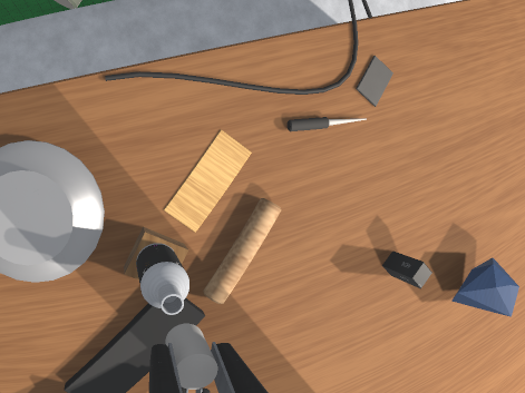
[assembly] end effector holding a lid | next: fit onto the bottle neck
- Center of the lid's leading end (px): [184, 339]
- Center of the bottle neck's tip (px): [172, 304]
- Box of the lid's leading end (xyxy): [165, 323, 202, 355]
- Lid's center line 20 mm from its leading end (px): [191, 359]
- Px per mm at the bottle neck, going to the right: 1.8
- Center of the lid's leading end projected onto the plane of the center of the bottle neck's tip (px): [172, 307]
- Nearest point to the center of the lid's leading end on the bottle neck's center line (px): [184, 336]
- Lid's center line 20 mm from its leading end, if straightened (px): [191, 359]

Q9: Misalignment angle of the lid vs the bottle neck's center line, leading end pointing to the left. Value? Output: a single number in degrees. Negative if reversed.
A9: 0.0

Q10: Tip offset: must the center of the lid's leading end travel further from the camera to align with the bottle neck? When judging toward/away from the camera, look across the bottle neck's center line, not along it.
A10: No

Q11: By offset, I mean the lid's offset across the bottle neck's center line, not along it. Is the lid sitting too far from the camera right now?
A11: Yes

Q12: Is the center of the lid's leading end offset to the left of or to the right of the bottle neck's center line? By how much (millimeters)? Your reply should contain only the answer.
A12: 1 mm left
